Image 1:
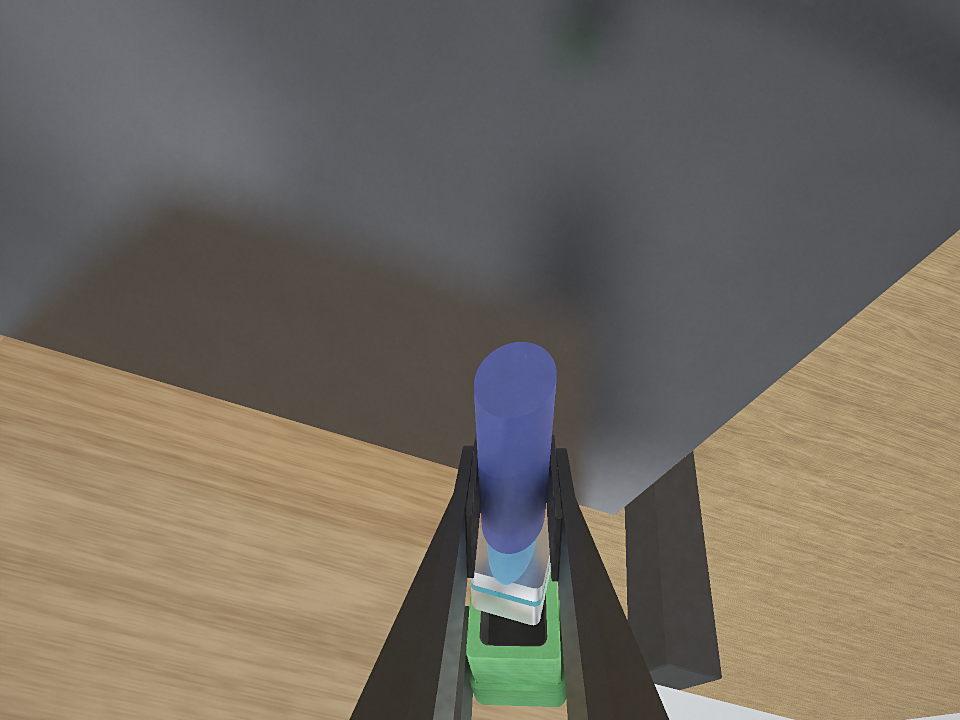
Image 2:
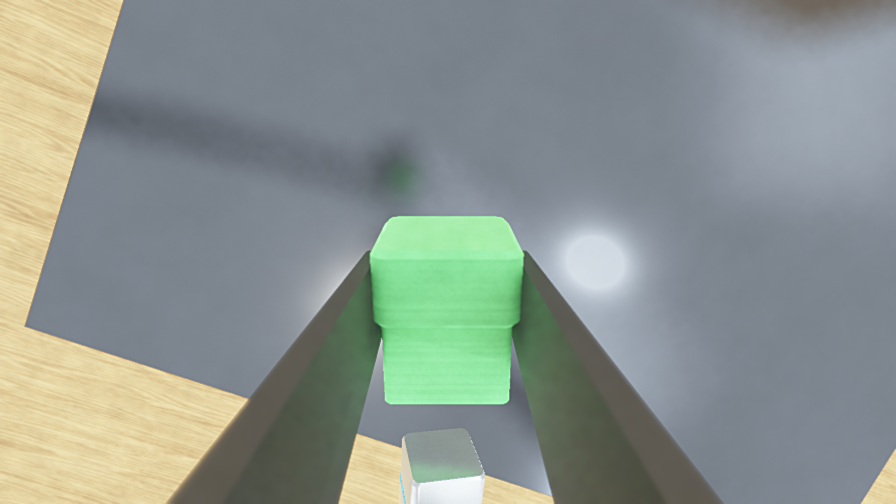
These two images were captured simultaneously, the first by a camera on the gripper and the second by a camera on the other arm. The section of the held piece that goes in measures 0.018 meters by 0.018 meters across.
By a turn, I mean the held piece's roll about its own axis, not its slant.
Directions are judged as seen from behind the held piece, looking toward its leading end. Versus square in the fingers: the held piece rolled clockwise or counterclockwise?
Clockwise
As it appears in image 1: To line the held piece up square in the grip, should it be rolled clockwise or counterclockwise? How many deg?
13 degrees counterclockwise
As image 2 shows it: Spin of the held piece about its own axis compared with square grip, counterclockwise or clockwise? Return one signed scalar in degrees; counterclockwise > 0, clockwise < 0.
13
